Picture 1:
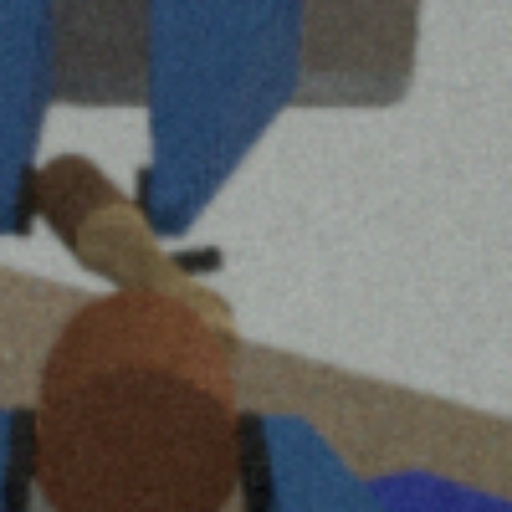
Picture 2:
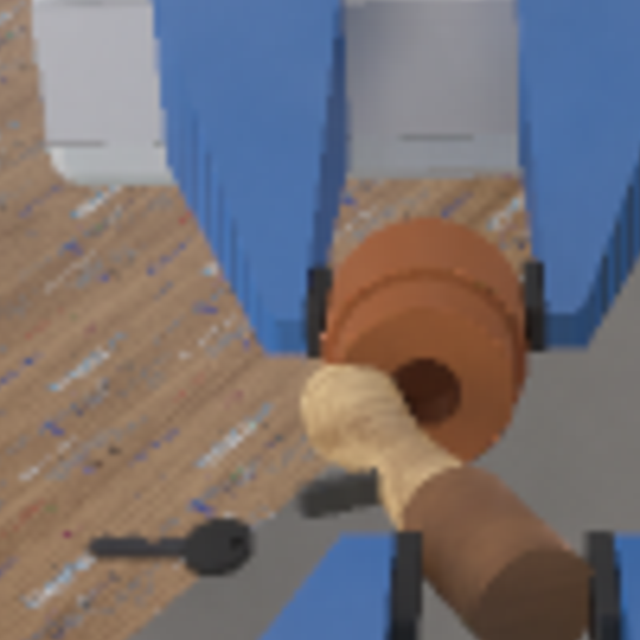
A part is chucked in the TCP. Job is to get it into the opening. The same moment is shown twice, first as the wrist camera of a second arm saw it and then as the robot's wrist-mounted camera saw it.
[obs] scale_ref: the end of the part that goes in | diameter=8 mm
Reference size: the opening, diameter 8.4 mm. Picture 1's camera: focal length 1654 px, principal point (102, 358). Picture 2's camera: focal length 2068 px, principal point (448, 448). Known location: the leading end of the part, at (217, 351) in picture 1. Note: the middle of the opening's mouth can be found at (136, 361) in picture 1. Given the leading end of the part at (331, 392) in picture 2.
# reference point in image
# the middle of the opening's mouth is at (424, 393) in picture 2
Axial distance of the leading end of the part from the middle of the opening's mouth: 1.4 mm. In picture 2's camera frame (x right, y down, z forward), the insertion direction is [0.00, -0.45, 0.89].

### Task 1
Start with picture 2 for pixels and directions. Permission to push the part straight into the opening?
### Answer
Not yet. Swing the part's tail end 22° left and 5° to the far side, pivoting on its tip. Shift the part 10.2 mm right. Then slide it straight in.
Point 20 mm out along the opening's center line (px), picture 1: (135, 294)
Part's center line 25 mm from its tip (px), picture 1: (139, 268)
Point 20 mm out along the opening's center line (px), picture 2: (422, 476)
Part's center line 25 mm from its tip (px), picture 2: (415, 480)
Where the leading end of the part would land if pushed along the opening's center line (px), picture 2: (332, 387)
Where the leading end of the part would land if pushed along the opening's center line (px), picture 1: (217, 356)

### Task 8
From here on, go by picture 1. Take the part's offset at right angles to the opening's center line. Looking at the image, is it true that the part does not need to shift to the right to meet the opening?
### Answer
Yes

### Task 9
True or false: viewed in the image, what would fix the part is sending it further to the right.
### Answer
False
